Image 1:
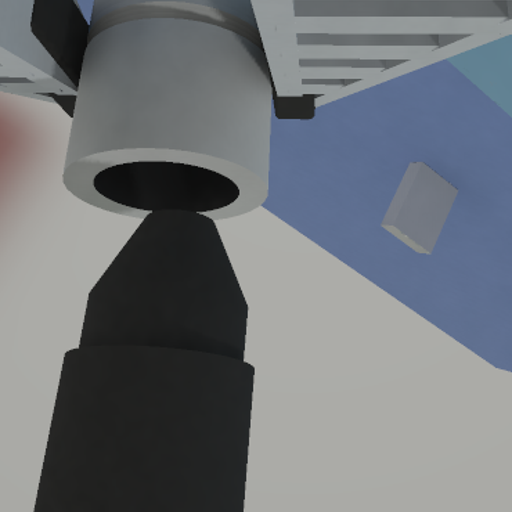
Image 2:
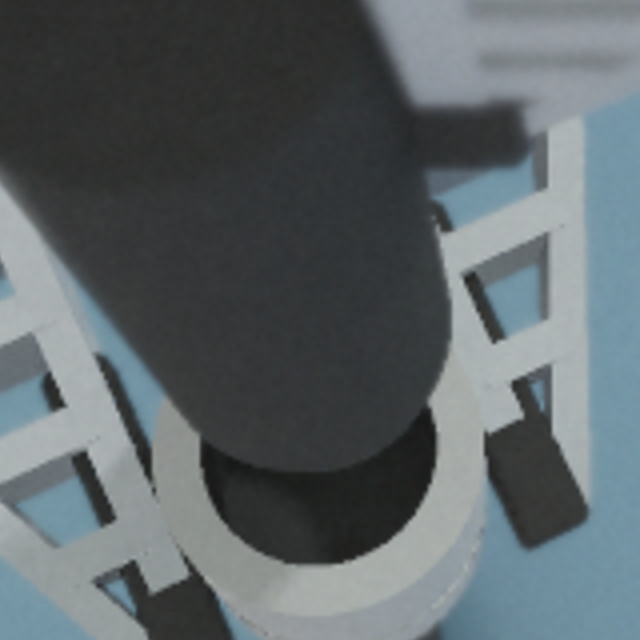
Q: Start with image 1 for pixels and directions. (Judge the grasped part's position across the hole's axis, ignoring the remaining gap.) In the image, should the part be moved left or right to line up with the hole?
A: Left
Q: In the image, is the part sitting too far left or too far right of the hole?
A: Right
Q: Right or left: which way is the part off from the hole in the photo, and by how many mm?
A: Right, 1.6 mm
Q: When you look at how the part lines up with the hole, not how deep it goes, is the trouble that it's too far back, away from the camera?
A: No
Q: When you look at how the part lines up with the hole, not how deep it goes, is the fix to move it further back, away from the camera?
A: Yes
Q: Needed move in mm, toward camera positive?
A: -2.8 mm
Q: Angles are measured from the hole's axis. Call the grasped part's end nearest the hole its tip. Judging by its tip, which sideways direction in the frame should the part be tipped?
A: Left
